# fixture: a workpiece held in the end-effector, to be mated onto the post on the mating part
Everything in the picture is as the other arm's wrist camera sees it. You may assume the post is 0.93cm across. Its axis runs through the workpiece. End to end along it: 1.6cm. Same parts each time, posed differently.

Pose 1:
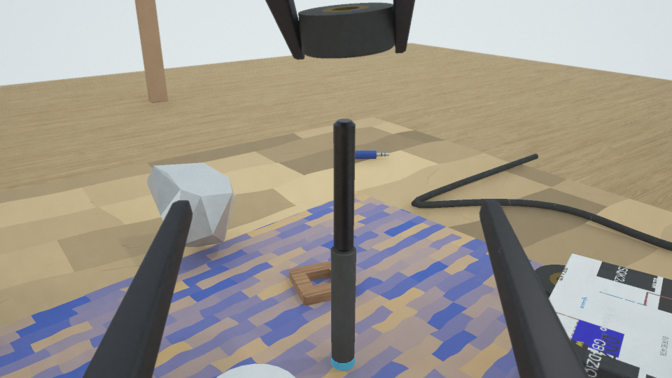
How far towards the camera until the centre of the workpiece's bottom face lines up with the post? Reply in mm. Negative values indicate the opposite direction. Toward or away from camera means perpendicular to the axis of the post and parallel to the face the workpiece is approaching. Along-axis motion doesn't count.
8.4
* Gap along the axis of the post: 27.8 mm

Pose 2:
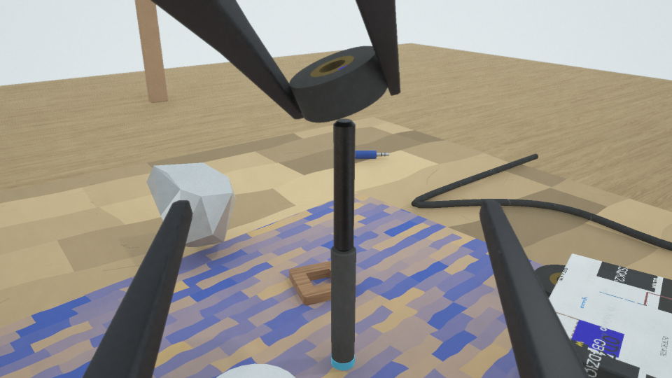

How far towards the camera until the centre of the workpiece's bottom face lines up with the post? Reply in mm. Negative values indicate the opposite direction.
5.3
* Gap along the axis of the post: 7.0 mm

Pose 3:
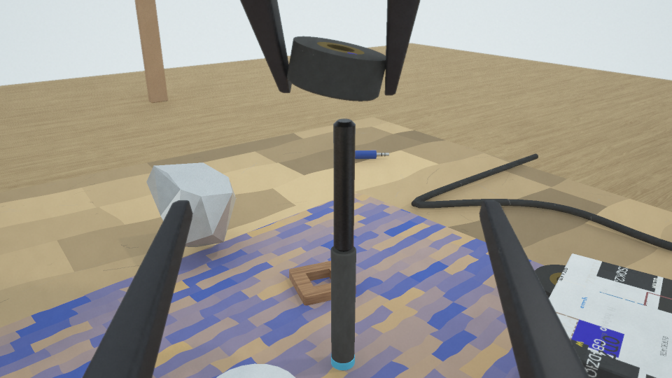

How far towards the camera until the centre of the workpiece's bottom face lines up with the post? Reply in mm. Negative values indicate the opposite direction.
0.3
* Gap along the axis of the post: 13.8 mm

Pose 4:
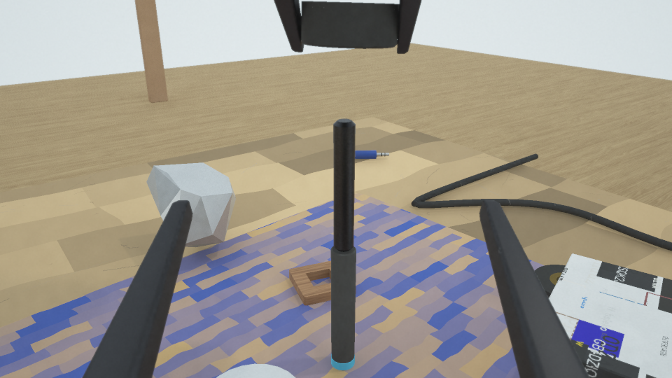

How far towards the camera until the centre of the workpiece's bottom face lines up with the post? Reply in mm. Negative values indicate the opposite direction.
2.3
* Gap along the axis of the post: 30.3 mm

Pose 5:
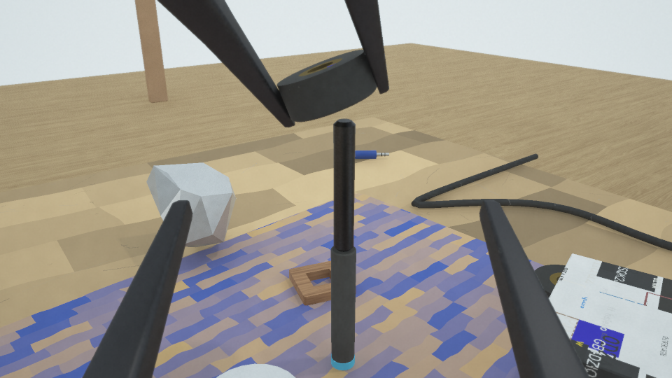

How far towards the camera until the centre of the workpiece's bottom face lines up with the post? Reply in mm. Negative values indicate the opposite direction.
1.9
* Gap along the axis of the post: 6.6 mm

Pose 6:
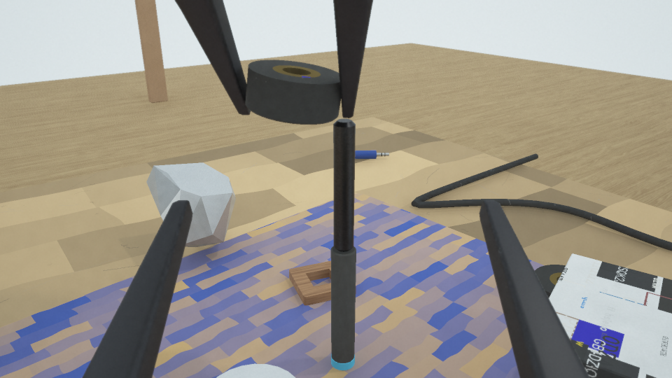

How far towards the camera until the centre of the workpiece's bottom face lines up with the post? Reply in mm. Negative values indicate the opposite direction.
-2.0
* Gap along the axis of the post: 5.1 mm

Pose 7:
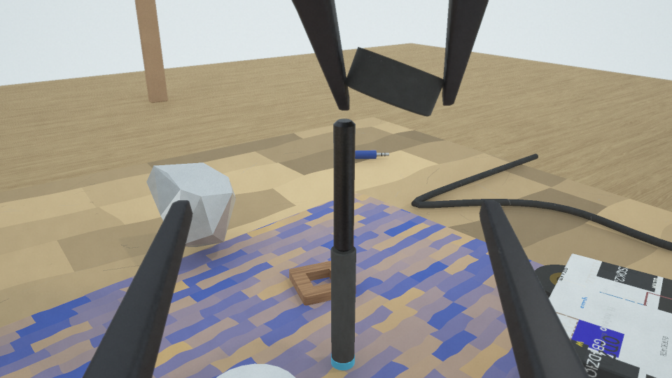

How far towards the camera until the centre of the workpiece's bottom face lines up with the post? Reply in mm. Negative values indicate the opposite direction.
3.6
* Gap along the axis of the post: 7.9 mm

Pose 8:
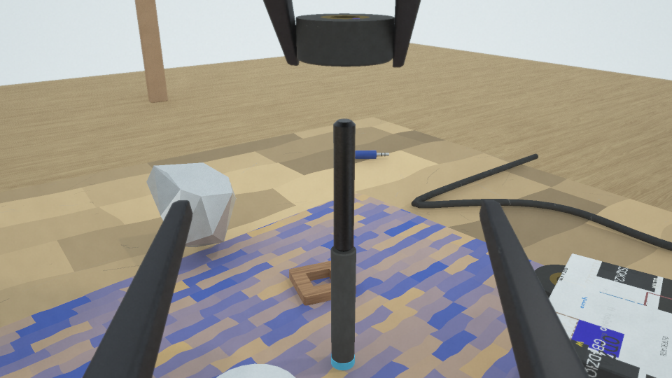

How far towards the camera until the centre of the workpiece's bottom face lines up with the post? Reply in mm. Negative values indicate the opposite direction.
0.0
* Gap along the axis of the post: 25.1 mm
